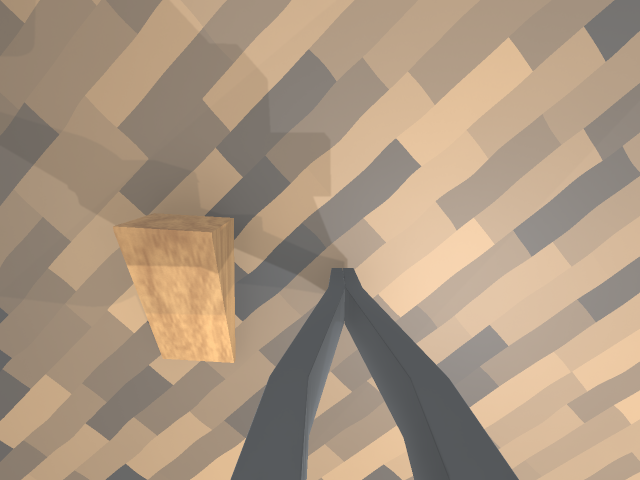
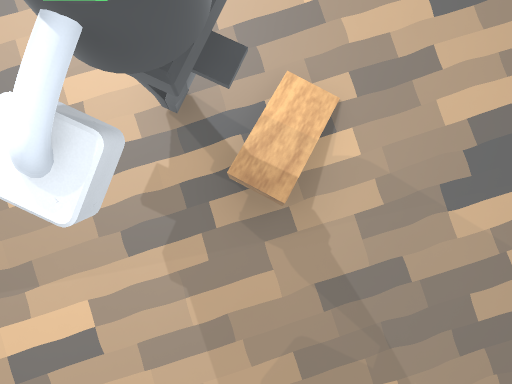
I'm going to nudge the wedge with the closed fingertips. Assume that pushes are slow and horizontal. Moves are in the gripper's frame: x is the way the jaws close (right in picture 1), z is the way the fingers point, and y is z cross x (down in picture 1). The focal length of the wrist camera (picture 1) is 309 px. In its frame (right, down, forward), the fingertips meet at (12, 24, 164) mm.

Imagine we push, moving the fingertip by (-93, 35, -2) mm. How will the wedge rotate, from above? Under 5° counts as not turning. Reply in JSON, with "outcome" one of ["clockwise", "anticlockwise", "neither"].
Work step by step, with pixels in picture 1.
The push goes from (342, 284) to (174, 341).
In picture 1, it goes mostly left.
The center of mass is at (187, 278). Projected to the push's height, it's at (191, 275).
The push's line passes below the center of mass.
Pushing left, below the center of mass, turns it clockwise.
Answer: {"outcome": "clockwise"}

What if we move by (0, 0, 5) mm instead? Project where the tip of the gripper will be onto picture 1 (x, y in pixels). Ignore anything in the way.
(341, 280)
